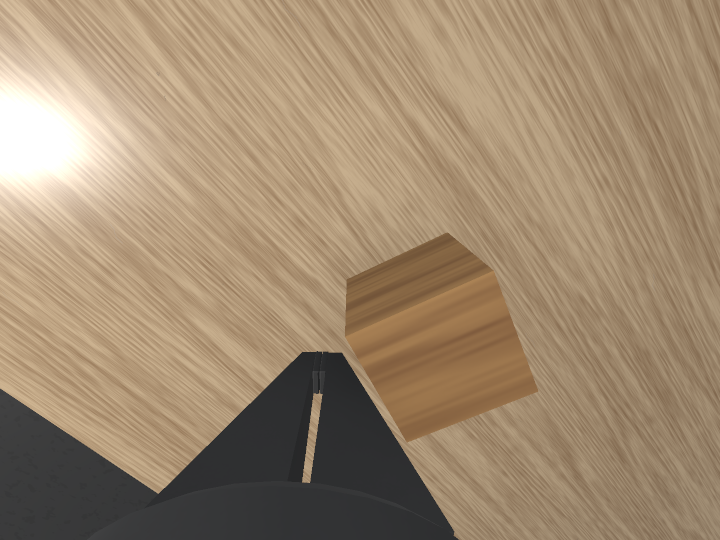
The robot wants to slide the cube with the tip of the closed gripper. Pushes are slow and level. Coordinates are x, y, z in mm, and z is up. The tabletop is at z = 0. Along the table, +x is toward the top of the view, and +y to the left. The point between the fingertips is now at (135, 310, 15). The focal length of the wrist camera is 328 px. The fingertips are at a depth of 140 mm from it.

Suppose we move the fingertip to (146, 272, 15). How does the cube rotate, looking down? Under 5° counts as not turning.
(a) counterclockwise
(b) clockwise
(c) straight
a

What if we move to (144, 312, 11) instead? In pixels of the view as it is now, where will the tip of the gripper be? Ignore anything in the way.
(319, 337)

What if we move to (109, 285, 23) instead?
(382, 423)
